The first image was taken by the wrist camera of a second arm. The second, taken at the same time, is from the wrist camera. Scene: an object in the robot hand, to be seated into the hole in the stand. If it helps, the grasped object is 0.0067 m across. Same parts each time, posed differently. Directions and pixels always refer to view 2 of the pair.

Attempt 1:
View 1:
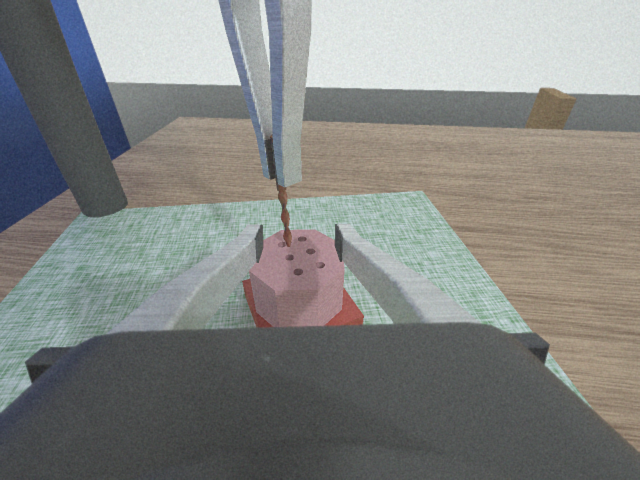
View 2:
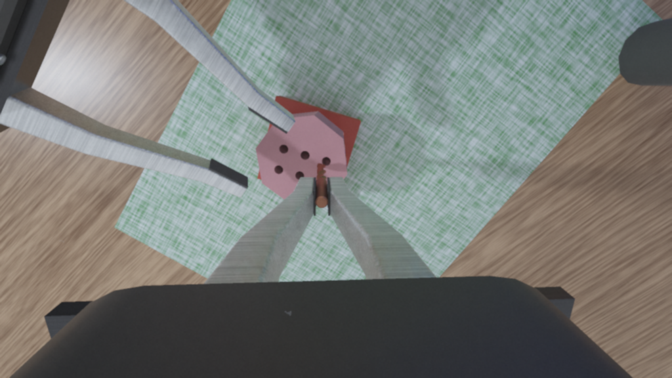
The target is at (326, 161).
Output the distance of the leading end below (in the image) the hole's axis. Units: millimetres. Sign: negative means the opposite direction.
3

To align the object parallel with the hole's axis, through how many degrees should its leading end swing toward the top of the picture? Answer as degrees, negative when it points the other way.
0

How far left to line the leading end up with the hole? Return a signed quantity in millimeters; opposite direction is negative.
-4

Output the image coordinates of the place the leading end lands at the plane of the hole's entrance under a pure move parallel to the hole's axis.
(321, 165)

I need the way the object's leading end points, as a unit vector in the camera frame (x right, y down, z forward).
[-0.06, -0.29, 0.95]

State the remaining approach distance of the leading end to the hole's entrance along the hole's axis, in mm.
0 mm

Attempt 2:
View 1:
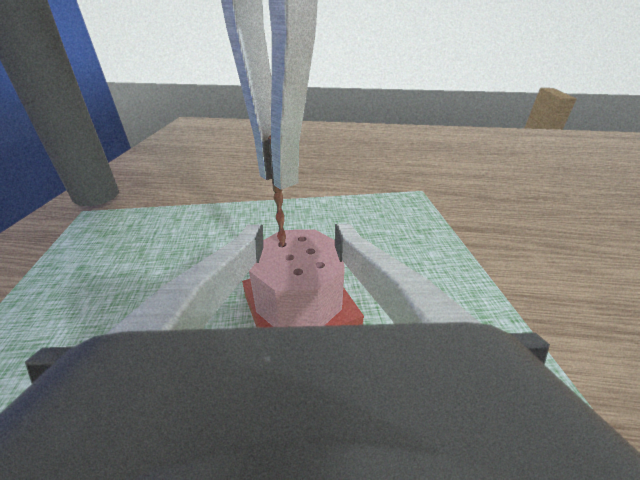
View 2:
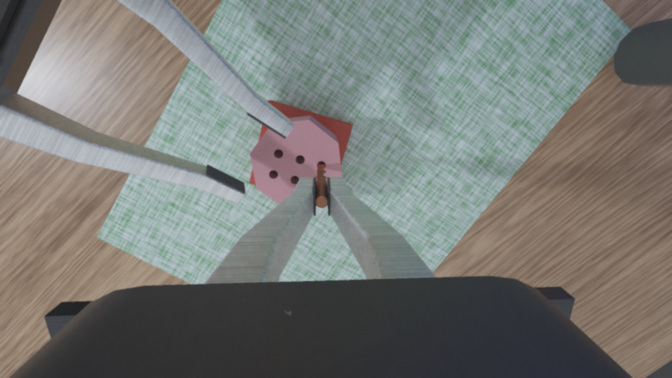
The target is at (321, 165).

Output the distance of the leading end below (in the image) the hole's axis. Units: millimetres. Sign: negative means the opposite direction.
0

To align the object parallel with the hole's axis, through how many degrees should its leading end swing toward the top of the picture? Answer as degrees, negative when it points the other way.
0

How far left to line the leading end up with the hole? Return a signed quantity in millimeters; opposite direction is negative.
0

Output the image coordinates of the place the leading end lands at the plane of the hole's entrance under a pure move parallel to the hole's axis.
(321, 165)

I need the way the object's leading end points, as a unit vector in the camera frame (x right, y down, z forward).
[-0.06, -0.29, 0.95]

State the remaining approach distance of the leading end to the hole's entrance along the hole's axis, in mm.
0 mm

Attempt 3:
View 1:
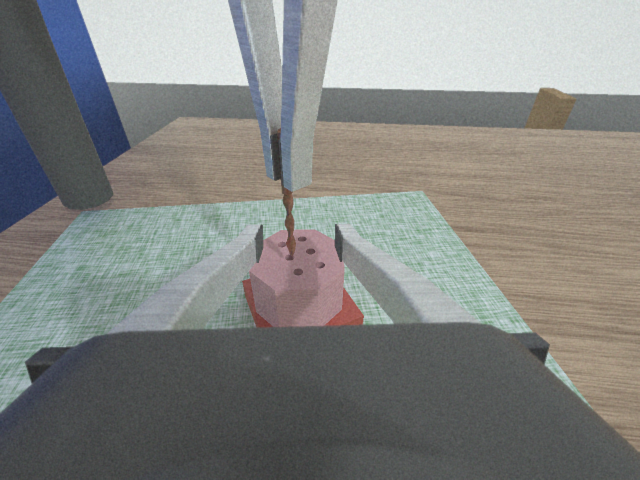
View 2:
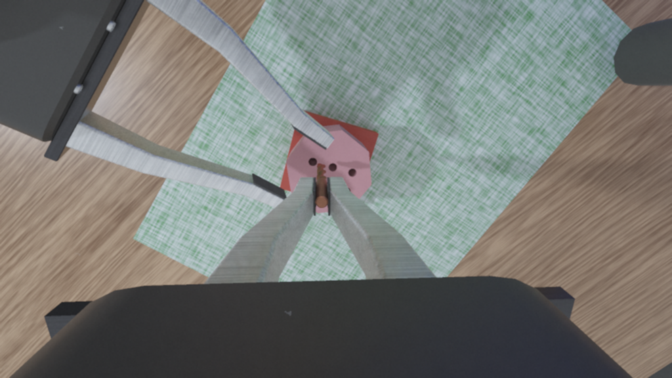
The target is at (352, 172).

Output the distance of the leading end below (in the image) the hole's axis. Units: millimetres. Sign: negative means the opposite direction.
-9

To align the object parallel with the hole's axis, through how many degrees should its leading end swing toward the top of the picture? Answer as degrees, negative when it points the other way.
0

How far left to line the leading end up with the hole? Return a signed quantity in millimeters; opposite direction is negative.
-26

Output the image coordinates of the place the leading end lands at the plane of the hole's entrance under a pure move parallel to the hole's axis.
(321, 162)

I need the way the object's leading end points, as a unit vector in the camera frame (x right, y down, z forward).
[-0.06, -0.29, 0.95]

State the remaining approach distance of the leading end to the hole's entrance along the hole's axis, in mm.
13 mm

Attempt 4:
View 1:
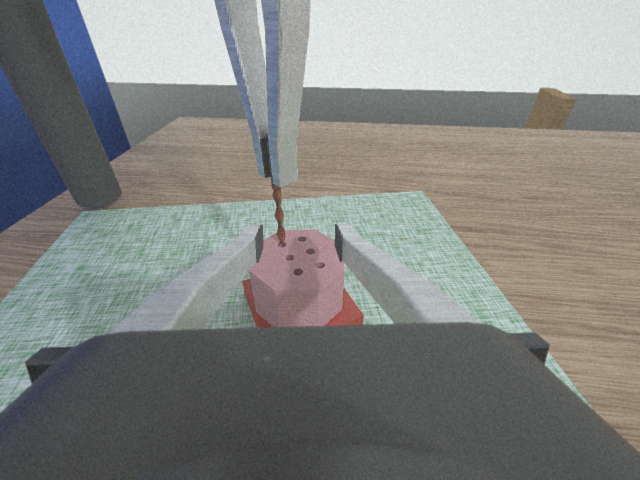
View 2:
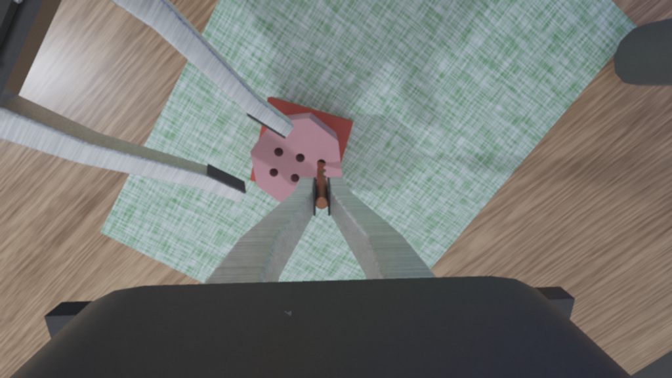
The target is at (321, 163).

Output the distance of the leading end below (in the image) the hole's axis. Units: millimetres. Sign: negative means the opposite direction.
0

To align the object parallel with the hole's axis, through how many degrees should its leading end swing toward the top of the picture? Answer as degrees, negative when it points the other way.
0

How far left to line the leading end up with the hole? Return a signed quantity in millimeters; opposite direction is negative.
0

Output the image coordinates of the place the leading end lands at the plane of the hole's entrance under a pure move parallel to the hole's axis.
(321, 163)

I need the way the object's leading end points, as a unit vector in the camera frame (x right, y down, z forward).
[-0.06, -0.31, 0.95]

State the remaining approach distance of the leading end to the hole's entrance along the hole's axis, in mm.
2 mm

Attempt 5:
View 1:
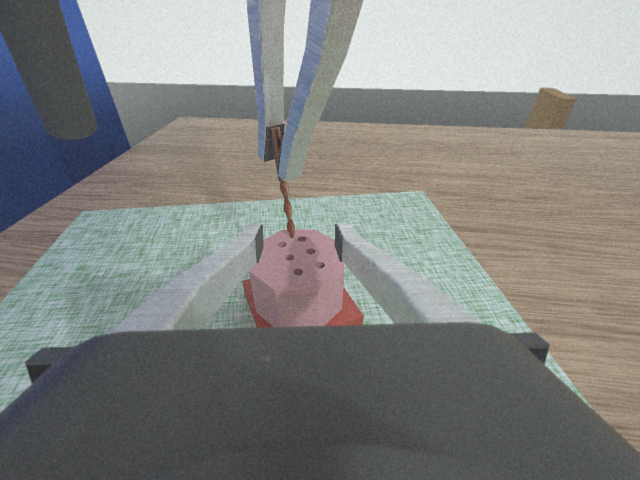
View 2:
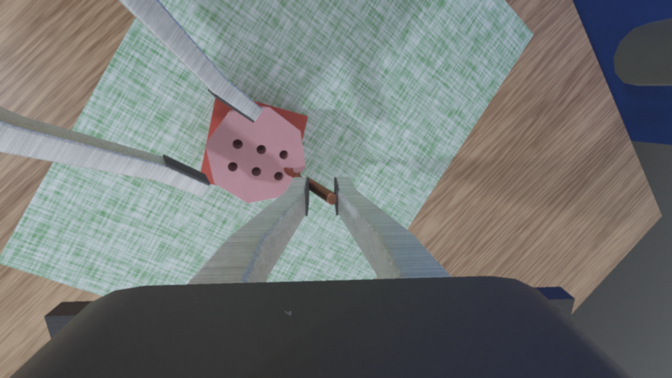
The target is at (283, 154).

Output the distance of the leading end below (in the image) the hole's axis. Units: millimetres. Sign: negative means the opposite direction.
11

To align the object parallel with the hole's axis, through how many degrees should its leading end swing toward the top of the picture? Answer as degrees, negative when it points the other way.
0

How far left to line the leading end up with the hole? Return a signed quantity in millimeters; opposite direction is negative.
2

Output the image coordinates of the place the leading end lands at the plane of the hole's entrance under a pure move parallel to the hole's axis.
(287, 169)

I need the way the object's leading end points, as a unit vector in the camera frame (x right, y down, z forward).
[-0.43, -0.23, 0.87]

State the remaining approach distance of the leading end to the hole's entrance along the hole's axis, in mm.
1 mm
